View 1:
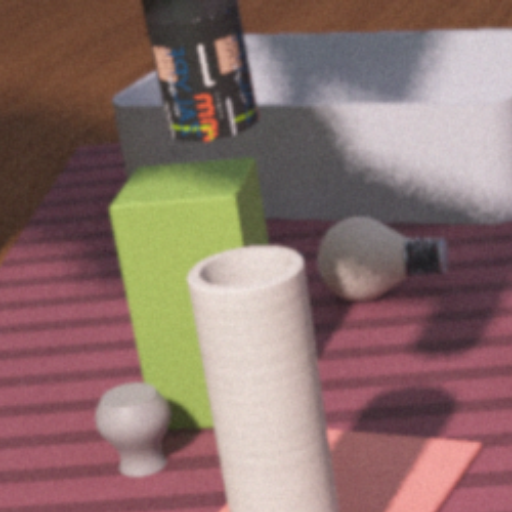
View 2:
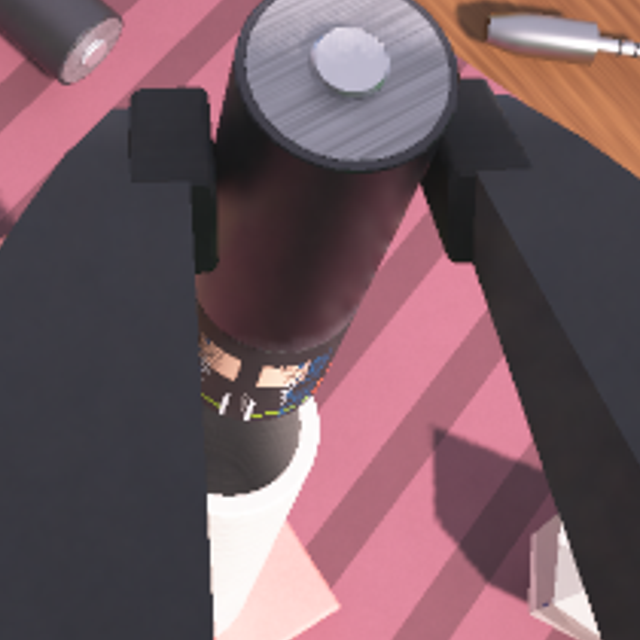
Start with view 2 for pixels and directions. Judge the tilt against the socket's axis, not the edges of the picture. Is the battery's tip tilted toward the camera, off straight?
No.

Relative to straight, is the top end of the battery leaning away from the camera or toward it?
It leans 2 degrees toward the camera.

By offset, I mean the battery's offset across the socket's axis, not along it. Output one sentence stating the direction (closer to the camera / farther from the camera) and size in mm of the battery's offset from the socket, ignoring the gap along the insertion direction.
The battery is 1.5 mm closer to the camera.

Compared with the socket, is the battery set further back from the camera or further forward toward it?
Further forward

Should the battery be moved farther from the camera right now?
Yes
